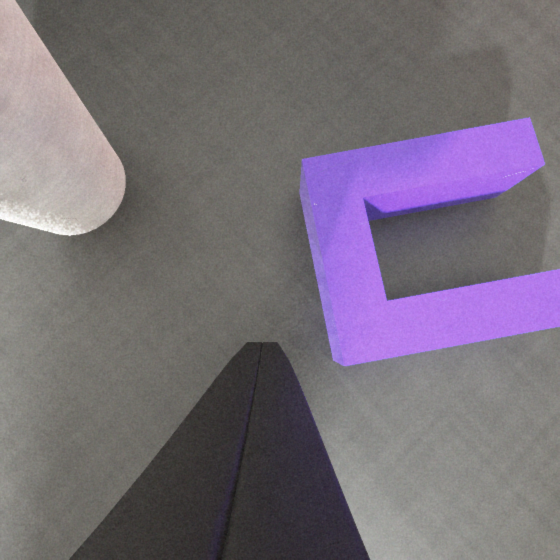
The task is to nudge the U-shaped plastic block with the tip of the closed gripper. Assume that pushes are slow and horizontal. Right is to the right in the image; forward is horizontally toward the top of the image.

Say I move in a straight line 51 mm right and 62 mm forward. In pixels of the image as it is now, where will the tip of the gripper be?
[391, 191]

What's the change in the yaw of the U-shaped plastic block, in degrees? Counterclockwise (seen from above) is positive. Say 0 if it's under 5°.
-18

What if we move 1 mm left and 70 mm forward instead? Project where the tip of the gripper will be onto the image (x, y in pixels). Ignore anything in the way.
[261, 174]
